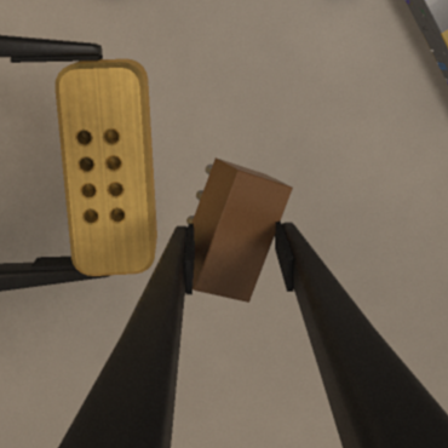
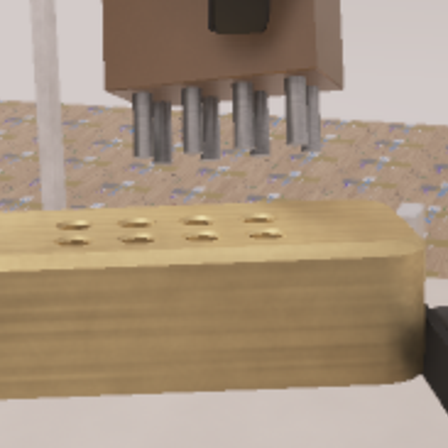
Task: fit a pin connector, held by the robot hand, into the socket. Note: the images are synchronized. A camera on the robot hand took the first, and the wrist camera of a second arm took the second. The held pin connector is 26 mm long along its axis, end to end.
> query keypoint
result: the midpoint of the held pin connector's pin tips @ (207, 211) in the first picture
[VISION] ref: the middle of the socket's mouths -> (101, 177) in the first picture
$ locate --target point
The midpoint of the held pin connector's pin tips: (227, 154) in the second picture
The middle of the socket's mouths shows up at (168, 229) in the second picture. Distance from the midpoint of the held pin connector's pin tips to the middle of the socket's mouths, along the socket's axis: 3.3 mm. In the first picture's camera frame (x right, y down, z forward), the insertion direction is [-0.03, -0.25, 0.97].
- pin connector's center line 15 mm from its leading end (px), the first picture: (228, 226)
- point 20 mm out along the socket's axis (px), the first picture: (91, 196)
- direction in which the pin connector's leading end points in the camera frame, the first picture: [-0.37, -0.24, 0.90]
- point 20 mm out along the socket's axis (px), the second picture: (164, 73)
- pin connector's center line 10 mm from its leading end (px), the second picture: (225, 90)
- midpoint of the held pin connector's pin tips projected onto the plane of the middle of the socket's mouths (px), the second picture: (227, 176)
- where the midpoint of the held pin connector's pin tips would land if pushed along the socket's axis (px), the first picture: (207, 207)
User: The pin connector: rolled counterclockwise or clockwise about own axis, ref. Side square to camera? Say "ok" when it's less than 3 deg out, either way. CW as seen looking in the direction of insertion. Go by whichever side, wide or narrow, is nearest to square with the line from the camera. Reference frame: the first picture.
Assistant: counterclockwise
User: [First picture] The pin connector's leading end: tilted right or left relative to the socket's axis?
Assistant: left
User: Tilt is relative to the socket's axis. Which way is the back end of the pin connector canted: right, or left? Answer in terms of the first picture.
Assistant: It's canted right.
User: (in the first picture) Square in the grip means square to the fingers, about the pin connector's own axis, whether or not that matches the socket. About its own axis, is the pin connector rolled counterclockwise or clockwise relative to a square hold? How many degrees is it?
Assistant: 24 deg clockwise
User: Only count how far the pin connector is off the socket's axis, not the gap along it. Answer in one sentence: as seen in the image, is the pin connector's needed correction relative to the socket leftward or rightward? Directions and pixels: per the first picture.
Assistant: Its needed correction is leftward.
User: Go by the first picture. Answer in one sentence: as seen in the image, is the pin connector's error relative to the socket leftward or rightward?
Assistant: Its error is rightward.
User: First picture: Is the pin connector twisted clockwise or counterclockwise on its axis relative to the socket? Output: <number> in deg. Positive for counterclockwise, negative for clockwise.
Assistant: -23
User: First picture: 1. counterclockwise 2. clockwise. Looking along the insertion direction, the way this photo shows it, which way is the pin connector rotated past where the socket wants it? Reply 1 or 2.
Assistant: 2
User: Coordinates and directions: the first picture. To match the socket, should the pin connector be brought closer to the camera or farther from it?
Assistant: Closer
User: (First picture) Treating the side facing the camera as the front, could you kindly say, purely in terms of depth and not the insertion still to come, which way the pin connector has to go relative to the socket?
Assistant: Toward the front
